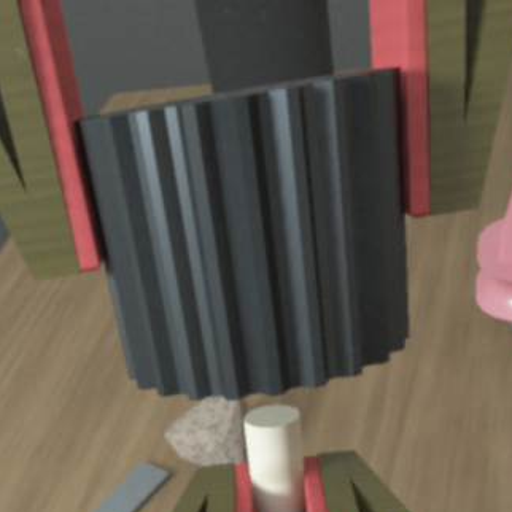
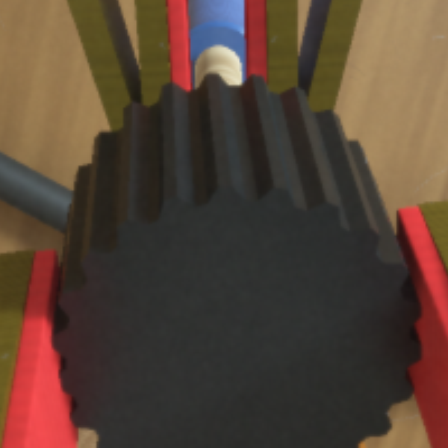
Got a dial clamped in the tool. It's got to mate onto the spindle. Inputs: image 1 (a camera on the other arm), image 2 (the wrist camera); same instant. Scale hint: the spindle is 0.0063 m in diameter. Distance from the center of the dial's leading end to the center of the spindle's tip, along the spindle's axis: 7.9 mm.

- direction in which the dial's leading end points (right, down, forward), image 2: [-0.02, -0.58, 0.81]
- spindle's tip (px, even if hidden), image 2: [223, 198]
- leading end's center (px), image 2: [223, 224]

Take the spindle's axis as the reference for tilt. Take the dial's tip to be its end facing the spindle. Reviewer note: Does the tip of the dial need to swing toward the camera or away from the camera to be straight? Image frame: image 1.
The tip needs to swing 3° away from the camera.

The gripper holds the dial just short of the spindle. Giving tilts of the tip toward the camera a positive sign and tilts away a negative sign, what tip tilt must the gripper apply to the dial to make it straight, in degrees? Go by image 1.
-3°
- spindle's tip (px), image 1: [271, 416]
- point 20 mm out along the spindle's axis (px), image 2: [227, 285]
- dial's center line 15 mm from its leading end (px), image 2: [231, 302]
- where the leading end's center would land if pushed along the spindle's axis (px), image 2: [221, 192]
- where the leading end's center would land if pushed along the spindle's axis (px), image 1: [273, 418]

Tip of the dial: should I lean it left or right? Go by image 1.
Left.

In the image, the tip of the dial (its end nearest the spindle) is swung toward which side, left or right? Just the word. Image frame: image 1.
right
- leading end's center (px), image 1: [266, 349]
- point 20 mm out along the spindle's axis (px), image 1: [253, 229]
